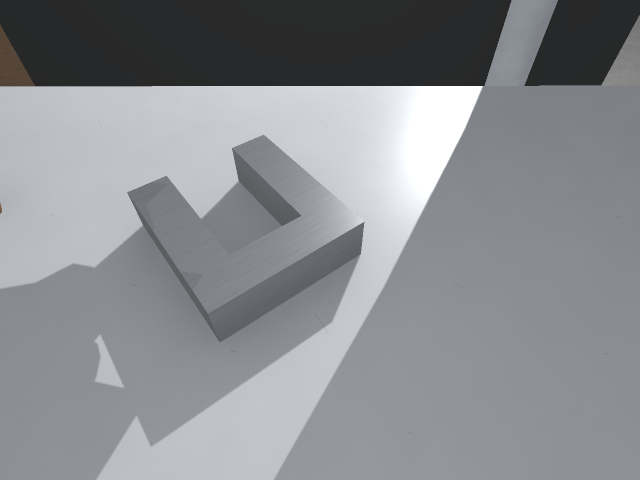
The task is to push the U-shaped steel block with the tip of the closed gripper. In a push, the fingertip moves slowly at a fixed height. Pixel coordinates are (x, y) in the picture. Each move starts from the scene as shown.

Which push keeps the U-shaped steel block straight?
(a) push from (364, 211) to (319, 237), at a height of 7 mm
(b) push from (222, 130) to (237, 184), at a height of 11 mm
(b)
